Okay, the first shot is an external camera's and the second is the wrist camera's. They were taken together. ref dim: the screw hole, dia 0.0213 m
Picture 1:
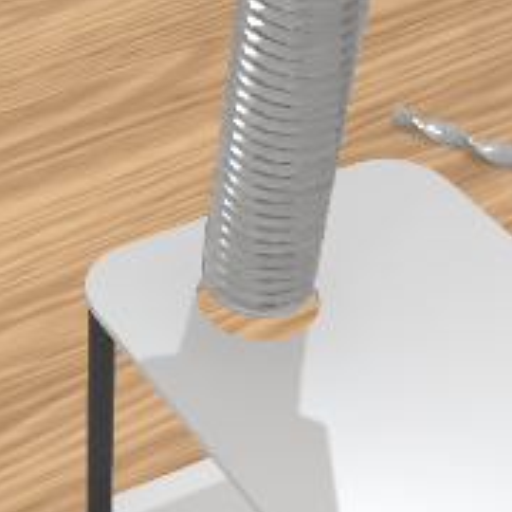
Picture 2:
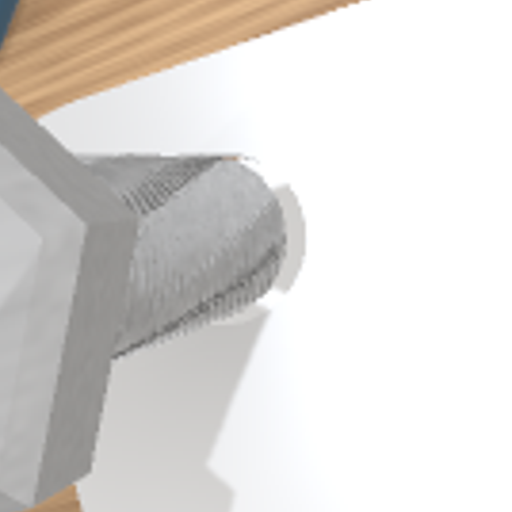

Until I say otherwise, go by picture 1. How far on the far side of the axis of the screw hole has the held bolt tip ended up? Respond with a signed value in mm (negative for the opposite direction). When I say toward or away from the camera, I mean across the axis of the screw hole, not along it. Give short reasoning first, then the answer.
Picture 1: tip at [257, 276], screw hole at [257, 297]
Picture 2: tip at [208, 235], screw hole at [222, 239]
Let g be the gap along the axis, d the offset away from picture 1's camera, and s the offset to the right in picture 1
s ≈ -0.4 mm
In picture 1 it looks 3.7 mm out along the axis: 0.74 g + 0.67 d = 3.7
In picture 2 it looks 0.3 mm across the axis (down is positive): -1.0 d - 0.07 s = 0.3
Solving: g = 5.2 mm, d = -0.3 mm
Answer: -0.3

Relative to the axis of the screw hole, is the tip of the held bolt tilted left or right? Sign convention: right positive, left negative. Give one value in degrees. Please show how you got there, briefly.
Tip at [257, 276]
50 mm back along its center line: [290, 70]
If it were straight, that would be at [272, 41]
The difference has a component of 19.3 px right
At about 6.44 px/mm, that's 19.3 / 6.44 = 3.0 mm
Its back end leans asin(3.0 / 50) = 3° that way, so its tip points left
Answer: -3

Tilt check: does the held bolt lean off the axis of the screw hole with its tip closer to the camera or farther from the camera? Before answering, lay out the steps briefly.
If it were straight, the held bolt would be seen about 49° from end-on
It's seen about 41° from end-on
Its back end leans 49 - 41 = 8° closer to the camera, so its tip points farther from the camera
Answer: Farther
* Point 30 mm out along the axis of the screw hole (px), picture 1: [266, 163]
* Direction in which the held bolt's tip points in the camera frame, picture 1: [0.04, 0.76, 0.65]
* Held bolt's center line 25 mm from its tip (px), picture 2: [155, 246]
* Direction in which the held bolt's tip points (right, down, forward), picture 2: [0.21, -0.08, 0.97]
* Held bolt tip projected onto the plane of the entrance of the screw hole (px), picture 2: [218, 240]
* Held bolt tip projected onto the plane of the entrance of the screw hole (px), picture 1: [255, 298]
